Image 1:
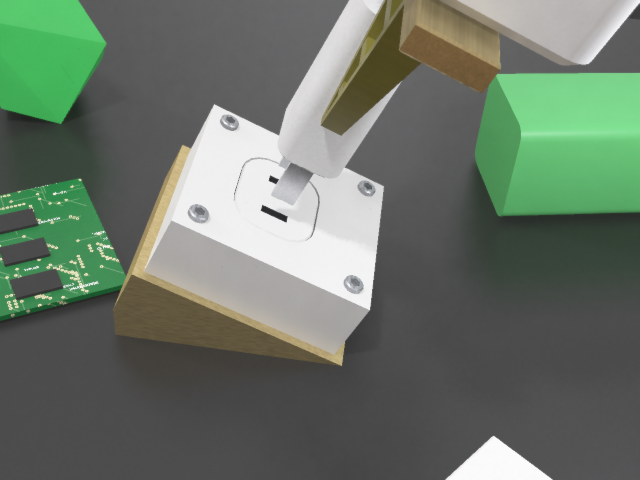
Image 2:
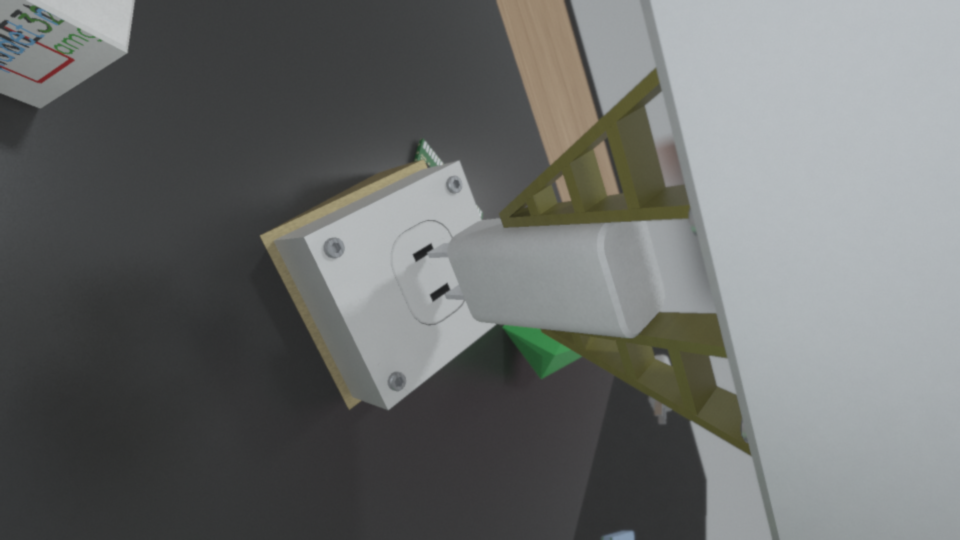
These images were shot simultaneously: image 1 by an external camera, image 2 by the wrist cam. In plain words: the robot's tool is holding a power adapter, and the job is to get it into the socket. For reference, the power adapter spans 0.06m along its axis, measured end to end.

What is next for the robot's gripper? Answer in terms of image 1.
It's lined up and straight, so guide it straight in.
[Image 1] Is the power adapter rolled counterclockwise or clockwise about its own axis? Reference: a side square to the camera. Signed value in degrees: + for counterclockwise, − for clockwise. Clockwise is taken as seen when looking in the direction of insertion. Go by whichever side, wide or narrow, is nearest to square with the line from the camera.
+11
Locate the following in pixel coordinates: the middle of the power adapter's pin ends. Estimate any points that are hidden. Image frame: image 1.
(285, 184)
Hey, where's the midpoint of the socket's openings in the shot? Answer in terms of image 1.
(278, 198)
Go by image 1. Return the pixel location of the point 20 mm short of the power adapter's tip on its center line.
(320, 128)
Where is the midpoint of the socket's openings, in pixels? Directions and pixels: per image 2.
(432, 272)
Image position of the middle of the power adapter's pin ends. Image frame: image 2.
(444, 271)
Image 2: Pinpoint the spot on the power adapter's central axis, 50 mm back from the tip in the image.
(592, 271)
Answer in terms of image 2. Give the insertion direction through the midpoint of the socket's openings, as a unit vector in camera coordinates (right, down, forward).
[-0.66, 0.00, 0.75]
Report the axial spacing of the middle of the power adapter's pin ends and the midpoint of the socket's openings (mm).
5 mm
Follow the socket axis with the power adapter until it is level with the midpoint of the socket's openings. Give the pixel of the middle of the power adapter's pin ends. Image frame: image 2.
(432, 271)
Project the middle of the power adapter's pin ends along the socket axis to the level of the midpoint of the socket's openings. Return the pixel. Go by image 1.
(276, 198)
